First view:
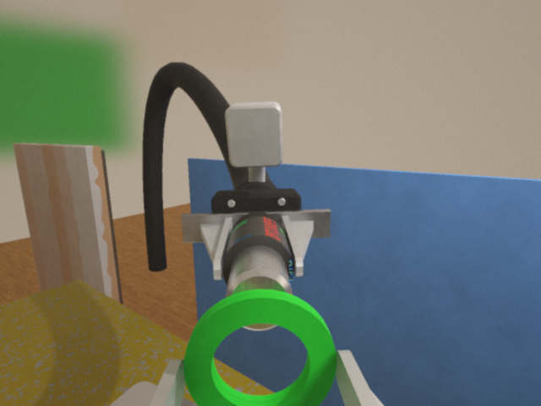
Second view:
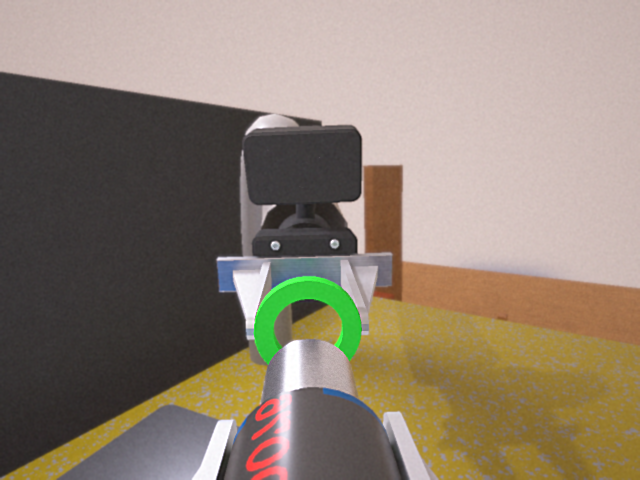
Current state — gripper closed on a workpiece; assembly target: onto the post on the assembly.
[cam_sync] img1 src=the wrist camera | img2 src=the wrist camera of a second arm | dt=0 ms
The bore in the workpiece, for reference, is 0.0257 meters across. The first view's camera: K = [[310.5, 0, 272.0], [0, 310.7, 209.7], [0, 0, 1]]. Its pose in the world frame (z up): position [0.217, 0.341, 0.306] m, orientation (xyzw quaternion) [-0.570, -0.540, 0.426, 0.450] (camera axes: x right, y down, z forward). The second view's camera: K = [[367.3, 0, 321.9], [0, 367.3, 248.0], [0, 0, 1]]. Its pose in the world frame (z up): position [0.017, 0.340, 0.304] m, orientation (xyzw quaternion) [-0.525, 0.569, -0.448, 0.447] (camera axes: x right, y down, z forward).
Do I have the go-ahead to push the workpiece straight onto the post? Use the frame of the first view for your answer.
Yes. It's lined up and straight, so slide it straight on.
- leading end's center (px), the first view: (260, 355)
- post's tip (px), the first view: (259, 303)
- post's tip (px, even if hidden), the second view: (309, 375)
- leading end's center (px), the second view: (308, 332)
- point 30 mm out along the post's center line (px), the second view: (308, 330)
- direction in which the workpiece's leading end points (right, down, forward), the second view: [0.05, 0.22, -0.97]
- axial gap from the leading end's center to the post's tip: 29 mm
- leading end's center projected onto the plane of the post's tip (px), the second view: (309, 375)
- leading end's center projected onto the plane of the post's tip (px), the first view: (259, 303)
